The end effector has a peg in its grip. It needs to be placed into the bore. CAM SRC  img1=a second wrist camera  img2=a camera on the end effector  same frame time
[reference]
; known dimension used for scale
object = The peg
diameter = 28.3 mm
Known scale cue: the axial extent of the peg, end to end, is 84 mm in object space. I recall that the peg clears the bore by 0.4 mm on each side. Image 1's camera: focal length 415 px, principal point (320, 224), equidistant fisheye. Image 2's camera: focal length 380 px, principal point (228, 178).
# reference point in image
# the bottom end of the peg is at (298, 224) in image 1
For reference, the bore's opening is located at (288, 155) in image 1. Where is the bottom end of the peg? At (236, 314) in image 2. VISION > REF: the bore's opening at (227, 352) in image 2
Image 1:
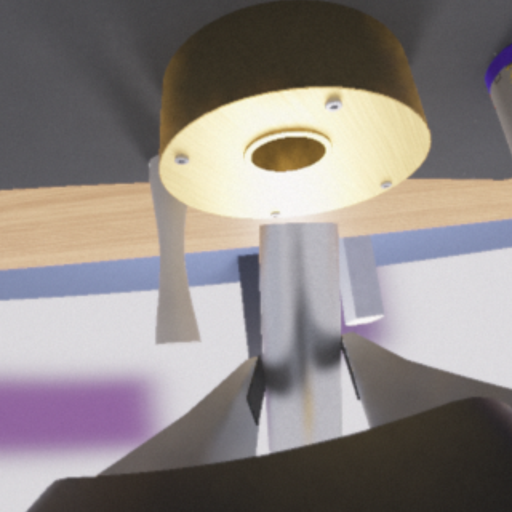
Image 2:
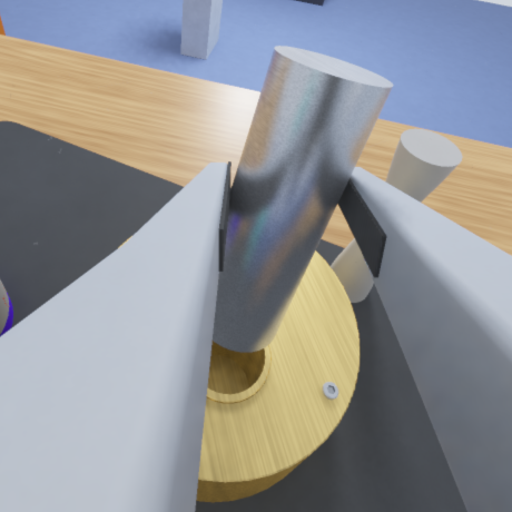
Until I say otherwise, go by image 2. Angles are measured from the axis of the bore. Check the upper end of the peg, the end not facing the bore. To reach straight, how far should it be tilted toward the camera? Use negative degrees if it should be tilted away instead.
16°
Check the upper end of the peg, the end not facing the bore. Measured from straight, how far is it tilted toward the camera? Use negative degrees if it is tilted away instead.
-16°
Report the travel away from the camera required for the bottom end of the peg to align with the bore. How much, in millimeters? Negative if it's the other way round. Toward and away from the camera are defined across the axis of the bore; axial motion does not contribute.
-1
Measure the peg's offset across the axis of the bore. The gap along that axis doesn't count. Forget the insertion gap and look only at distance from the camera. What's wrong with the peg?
Too far from the camera.
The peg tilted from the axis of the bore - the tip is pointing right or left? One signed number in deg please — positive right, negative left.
-4
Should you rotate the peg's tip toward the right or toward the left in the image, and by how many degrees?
Toward the right, 4°
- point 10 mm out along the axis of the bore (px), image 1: (291, 179)
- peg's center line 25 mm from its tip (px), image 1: (300, 295)
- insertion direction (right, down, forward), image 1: [-0.14, -0.94, 0.31]
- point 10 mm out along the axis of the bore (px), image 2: (230, 340)
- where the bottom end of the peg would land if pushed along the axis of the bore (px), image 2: (226, 349)
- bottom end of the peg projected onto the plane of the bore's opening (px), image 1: (289, 156)
